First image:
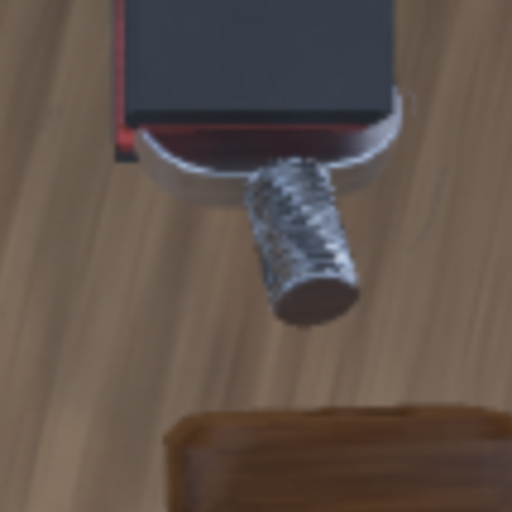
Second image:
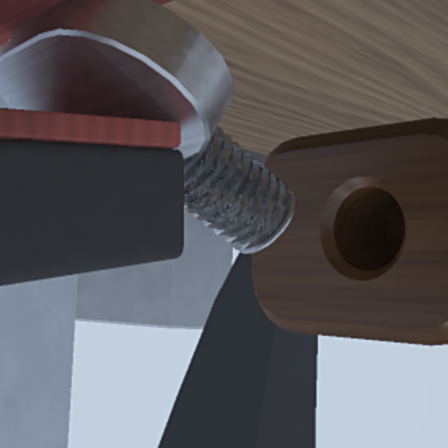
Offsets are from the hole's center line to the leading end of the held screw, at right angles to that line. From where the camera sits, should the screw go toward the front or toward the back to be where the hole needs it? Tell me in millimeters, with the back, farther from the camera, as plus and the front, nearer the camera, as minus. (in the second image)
-4 mm
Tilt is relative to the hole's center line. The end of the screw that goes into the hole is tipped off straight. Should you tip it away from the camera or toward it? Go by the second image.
away
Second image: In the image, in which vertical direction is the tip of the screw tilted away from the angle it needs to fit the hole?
Down
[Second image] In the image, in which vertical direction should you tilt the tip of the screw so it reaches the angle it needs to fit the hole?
Up
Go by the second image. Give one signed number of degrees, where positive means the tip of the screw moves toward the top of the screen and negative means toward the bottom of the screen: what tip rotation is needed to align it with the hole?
33.6
